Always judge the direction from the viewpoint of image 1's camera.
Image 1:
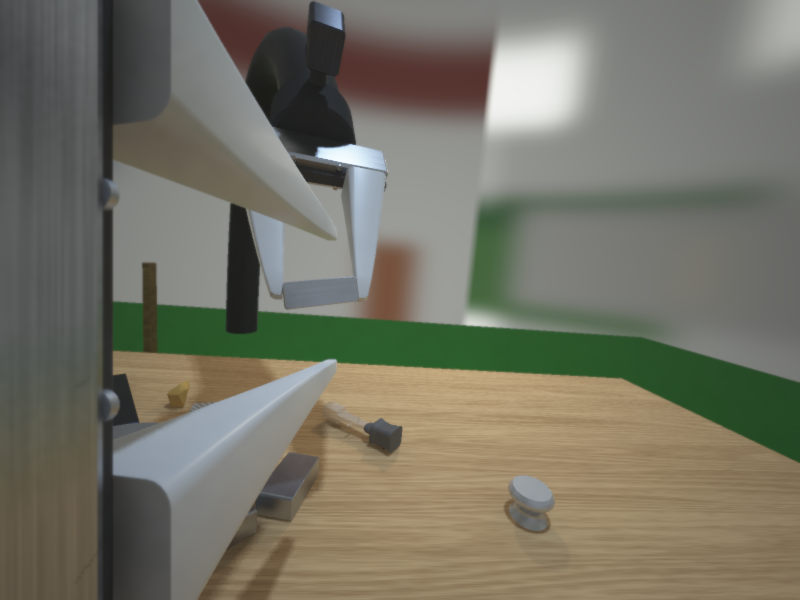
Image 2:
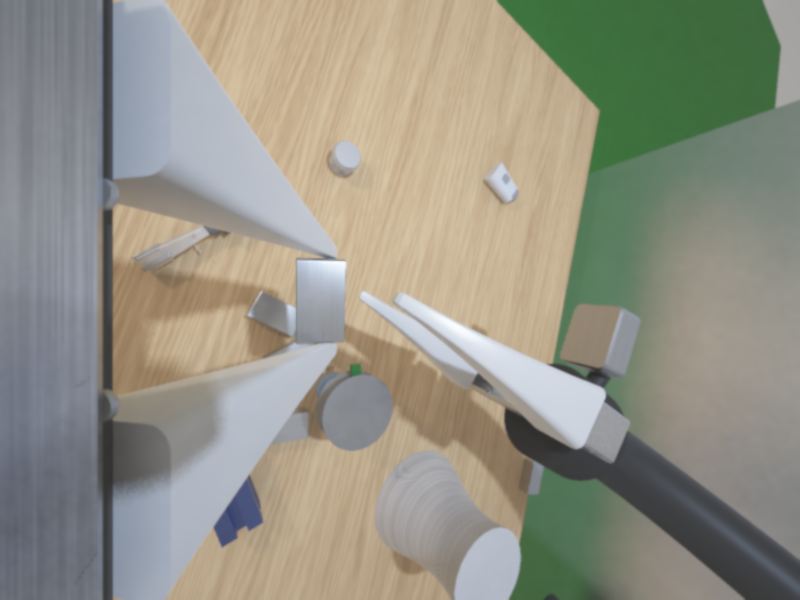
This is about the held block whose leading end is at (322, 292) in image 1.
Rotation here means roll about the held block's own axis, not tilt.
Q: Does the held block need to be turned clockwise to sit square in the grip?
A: yes

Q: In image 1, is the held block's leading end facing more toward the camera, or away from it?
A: toward

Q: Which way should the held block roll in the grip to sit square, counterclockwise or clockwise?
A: clockwise
